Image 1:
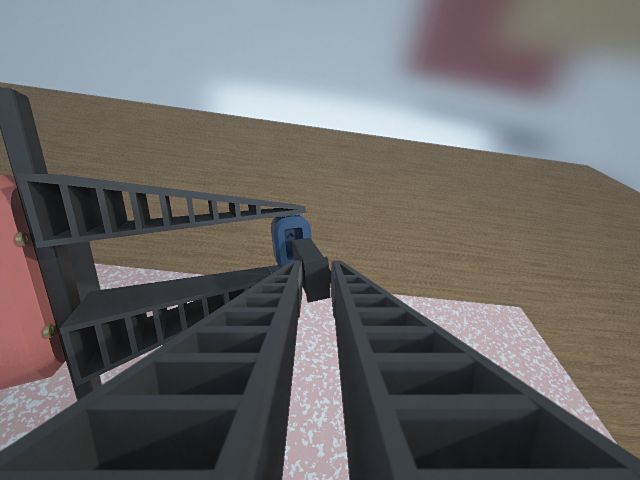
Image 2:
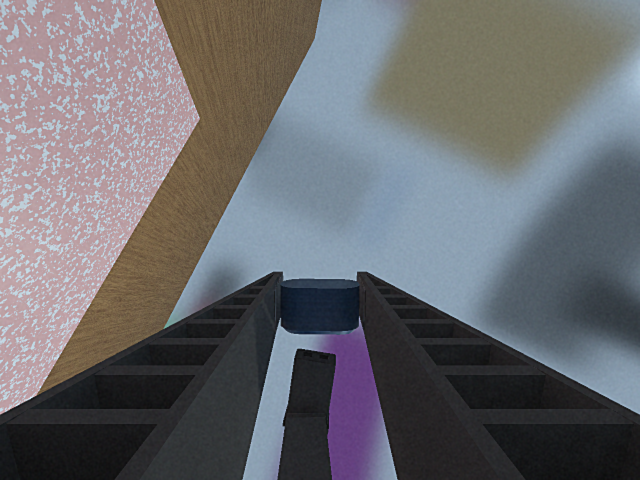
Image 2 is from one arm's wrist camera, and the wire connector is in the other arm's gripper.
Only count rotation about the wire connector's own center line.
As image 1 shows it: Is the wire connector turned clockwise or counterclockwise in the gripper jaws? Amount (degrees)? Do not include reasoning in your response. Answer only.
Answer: 4° counterclockwise
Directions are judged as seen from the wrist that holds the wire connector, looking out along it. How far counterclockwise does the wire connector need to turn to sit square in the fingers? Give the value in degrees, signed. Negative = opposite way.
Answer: -4
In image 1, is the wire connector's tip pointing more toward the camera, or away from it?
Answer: away
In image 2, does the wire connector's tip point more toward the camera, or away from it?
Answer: toward
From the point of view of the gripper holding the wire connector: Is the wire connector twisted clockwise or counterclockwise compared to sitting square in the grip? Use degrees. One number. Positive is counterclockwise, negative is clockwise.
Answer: +4
